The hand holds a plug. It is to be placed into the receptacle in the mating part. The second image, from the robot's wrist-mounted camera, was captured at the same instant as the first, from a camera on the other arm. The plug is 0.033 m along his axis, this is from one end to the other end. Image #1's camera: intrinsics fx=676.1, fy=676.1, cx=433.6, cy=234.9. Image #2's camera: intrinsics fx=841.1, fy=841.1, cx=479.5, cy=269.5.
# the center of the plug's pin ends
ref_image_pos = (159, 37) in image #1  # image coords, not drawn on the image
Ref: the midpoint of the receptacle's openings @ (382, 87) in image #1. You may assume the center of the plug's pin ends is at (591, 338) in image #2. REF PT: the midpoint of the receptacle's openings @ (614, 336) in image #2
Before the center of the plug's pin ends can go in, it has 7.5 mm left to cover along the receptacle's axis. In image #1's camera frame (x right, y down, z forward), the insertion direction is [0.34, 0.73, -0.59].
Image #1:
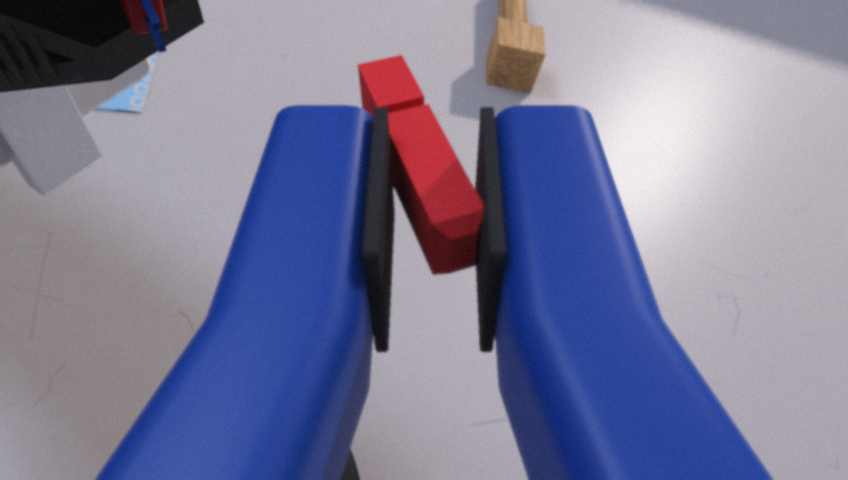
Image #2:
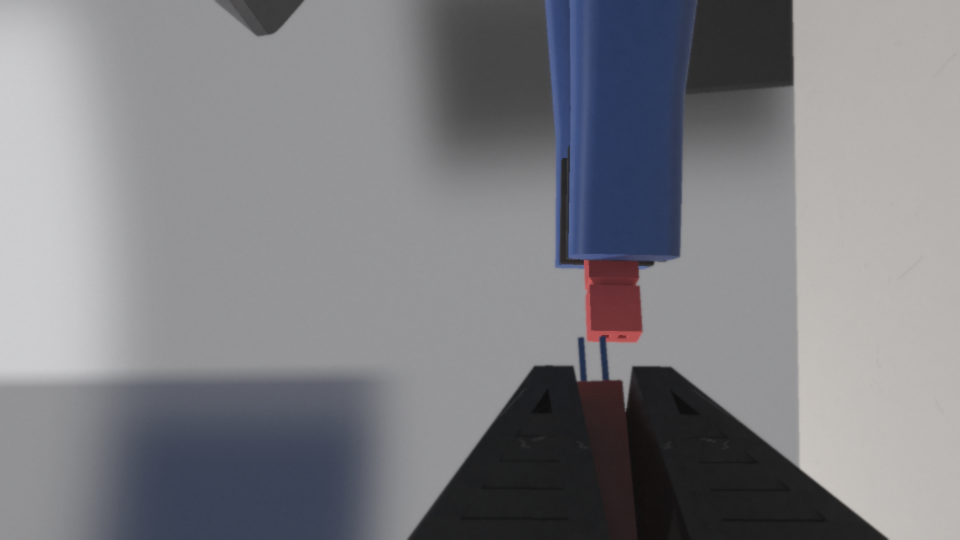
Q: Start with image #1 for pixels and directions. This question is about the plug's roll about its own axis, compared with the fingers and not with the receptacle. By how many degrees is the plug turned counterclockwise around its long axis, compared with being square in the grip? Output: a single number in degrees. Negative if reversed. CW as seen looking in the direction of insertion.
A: 6.5
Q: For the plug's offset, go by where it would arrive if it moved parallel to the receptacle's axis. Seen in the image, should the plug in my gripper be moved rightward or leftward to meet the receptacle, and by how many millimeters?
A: Rightward, 20.1 mm
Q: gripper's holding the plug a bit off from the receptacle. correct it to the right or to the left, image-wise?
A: to the right
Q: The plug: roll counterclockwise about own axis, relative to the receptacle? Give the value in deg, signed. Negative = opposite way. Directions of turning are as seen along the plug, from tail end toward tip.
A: 6.5
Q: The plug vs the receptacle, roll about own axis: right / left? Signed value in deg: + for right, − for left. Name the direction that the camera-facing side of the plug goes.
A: 6.5
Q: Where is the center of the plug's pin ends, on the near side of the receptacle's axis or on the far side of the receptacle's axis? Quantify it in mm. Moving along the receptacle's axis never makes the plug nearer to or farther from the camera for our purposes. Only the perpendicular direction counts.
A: 8.3 mm to the near side
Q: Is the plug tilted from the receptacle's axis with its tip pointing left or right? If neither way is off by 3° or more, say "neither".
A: Right
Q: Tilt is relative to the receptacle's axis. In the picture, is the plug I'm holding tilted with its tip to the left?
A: No
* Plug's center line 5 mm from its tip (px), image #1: (148, 13)
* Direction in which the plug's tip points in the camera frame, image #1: [0.47, 0.68, -0.56]
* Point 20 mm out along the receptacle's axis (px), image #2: (621, 476)
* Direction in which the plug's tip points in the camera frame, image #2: [0.00, -0.85, 0.52]
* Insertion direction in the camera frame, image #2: [0.02, -0.92, 0.40]
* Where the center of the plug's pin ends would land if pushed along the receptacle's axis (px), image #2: (589, 280)
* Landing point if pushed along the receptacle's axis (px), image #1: (167, 82)
